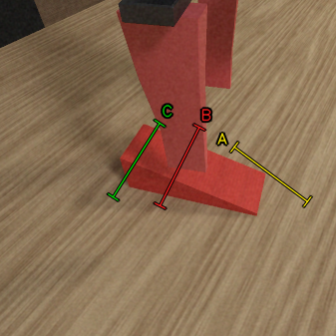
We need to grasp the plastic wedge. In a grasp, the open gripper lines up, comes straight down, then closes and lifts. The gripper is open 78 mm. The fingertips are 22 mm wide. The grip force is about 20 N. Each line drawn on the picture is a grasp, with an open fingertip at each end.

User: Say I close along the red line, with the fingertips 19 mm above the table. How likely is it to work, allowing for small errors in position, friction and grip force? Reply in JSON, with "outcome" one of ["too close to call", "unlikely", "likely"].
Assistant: {"outcome": "likely"}
